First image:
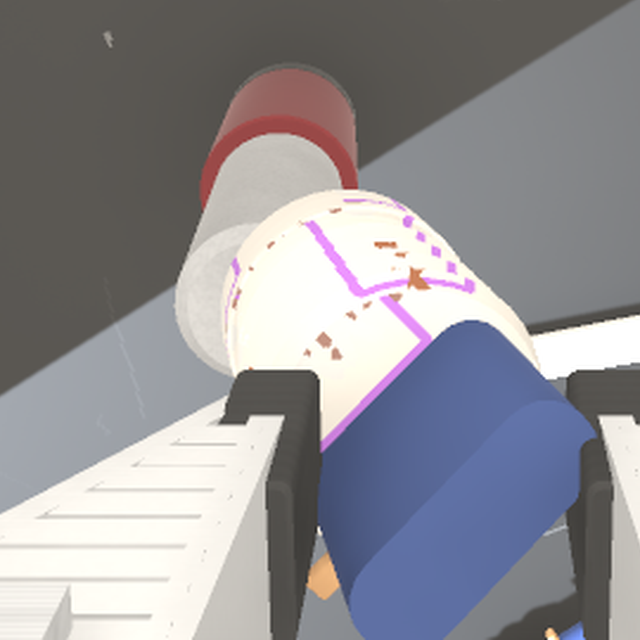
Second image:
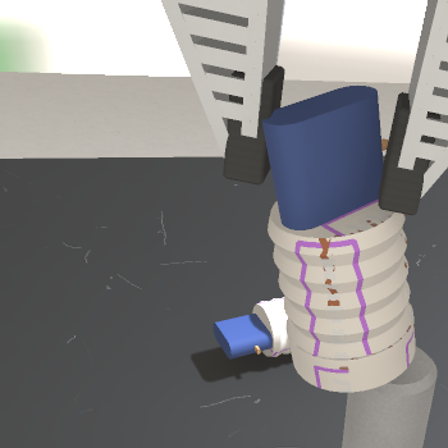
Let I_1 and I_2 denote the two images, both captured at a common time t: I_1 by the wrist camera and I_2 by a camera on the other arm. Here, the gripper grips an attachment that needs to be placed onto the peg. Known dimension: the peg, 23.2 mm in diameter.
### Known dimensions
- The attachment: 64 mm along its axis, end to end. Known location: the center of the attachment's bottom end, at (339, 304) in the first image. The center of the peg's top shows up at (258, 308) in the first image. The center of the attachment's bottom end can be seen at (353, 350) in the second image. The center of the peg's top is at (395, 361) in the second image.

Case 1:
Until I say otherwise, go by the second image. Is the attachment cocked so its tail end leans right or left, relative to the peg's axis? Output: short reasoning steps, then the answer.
Leading end at (353, 350)
50 mm back along its center line: (330, 171)
If it were straight, that would be at (373, 166)
The difference has a component of 42.0 px left
At about 4.63 px/mm, that's 42.0 / 4.63 = 9.1 mm
Its tail end leans asin(9.1 / 50) = 10° that way, so its leading end points right
=> left
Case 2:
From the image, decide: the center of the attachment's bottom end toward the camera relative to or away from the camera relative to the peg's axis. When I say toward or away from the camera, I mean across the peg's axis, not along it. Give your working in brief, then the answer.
The second image: leading end at (353, 350), peg at (395, 361)
The first image: leading end at (339, 304), peg at (258, 308)
Let g be the gap along the axis, d the offset away from the second image's camera, and s the offset to the right in the second image
s ≈ -11.1 mm
In the second image it looks 1.2 mm out along the axis: 0.8 g + 0.6 d + 0.03 s = 1.2
In the first image it looks -2.1 mm out along the axis: 0.37 g + 0.92 d + 0.14 s = -2.1
Solving: g = 3.4 mm, d = -2.0 mm
=> toward
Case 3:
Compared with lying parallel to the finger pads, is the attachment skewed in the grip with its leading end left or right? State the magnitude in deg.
right, 16°
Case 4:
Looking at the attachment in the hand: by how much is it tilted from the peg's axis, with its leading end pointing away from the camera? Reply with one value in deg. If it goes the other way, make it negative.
4
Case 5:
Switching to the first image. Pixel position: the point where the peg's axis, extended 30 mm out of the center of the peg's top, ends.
(240, 406)
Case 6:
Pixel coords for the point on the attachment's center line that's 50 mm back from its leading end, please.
(434, 457)
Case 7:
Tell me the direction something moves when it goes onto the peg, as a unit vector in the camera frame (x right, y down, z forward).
[-0.09, -0.18, 0.98]
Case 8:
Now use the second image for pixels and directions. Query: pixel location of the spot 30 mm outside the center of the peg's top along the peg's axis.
(410, 262)
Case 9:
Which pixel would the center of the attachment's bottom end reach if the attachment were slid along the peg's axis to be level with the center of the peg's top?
(352, 359)
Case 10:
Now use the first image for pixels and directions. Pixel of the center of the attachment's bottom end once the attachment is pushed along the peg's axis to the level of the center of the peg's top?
(339, 296)
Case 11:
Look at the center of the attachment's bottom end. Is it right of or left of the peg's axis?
right
